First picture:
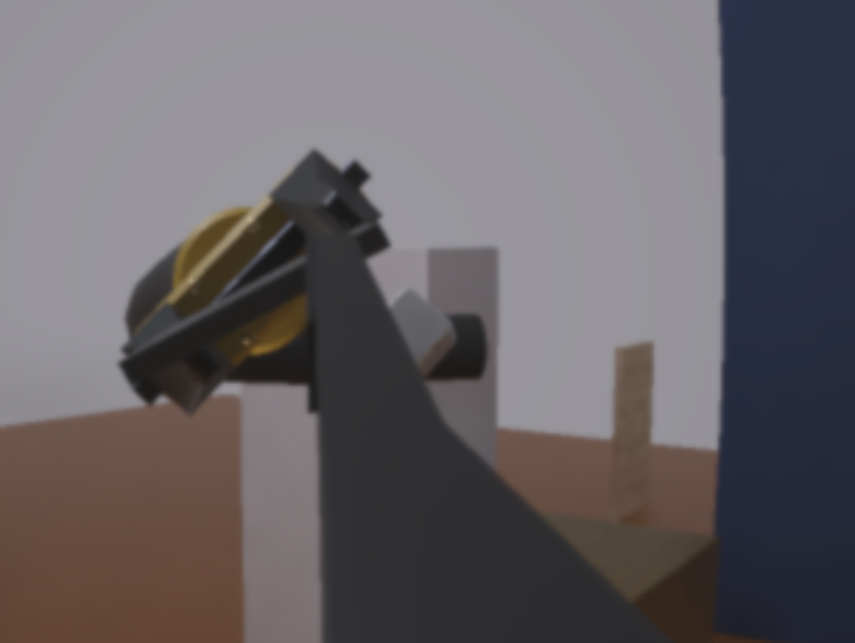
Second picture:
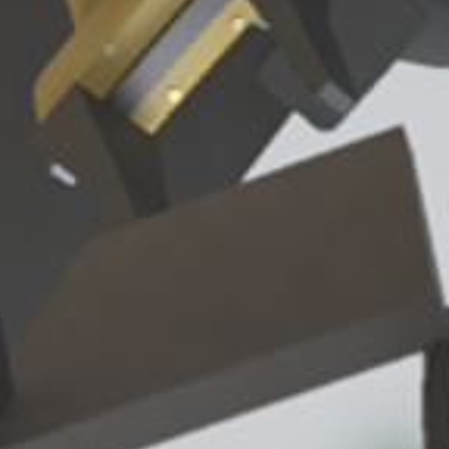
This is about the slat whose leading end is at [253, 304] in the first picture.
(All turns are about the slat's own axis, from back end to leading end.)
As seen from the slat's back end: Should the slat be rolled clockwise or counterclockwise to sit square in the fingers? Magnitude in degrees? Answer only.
clockwise, 18 deg
